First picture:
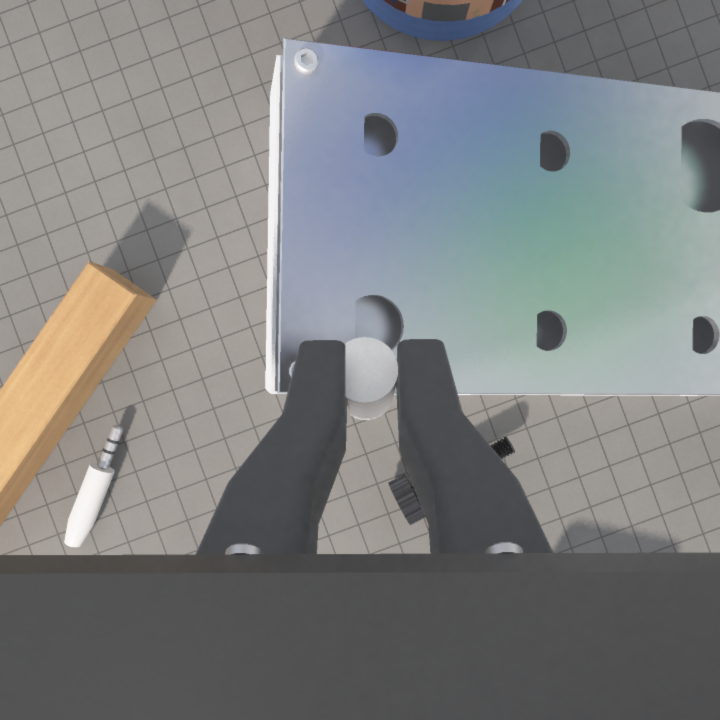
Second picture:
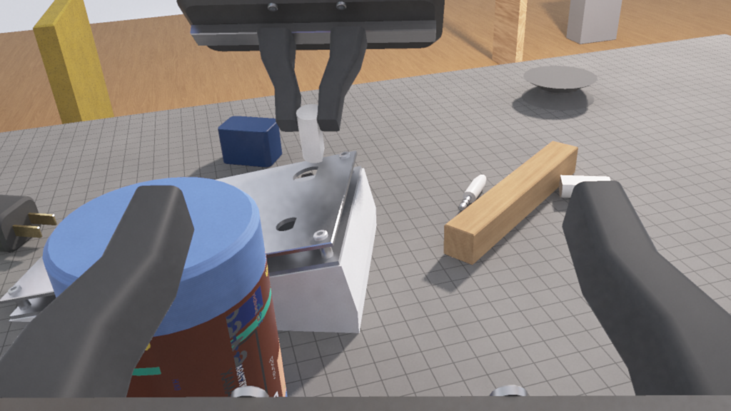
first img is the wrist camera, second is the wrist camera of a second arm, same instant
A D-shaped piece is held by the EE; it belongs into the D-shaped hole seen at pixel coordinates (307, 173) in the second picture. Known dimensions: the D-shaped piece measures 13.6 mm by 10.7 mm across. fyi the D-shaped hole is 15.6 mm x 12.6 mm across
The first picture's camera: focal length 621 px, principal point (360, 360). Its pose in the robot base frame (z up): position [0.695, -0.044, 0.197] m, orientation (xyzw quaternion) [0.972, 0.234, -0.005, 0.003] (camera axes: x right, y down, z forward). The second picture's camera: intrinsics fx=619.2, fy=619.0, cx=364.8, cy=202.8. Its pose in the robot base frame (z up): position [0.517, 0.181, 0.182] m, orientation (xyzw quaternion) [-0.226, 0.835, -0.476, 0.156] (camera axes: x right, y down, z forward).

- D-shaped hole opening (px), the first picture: (374, 325)
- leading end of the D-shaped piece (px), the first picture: (366, 392)
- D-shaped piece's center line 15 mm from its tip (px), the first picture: (365, 380)
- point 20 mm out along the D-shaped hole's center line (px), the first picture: (395, 321)
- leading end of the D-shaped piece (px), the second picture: (315, 154)
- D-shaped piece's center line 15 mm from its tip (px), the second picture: (312, 131)
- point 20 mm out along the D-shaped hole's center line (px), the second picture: (294, 138)
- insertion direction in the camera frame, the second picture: [0.26, 0.85, 0.46]
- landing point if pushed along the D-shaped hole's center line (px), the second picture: (317, 158)
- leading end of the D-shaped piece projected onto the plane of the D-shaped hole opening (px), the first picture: (364, 391)
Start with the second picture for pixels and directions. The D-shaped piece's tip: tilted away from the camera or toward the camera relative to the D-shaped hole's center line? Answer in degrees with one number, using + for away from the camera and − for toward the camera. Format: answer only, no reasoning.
17
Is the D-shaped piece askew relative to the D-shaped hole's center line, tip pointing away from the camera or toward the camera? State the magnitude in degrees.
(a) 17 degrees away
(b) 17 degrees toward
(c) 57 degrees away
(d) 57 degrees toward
a
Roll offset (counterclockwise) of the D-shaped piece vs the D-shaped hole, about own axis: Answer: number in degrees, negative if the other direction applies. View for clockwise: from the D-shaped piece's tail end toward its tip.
0
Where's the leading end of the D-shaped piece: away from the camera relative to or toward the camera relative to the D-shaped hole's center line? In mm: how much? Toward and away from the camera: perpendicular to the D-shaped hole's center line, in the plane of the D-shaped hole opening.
15.1 mm away
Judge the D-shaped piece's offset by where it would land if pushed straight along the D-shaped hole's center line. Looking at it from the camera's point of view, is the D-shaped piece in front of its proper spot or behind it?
behind
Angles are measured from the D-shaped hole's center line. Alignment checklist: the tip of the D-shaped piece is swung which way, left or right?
left
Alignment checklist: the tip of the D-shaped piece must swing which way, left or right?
right
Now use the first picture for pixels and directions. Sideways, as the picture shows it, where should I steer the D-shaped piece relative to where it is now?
Further right
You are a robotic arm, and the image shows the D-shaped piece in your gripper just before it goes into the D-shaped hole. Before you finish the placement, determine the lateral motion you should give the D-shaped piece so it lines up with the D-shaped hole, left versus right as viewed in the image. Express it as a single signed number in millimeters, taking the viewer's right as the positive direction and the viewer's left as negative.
+2.5 mm
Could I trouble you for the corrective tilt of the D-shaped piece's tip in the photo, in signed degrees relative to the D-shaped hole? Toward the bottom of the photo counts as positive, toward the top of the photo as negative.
-14°
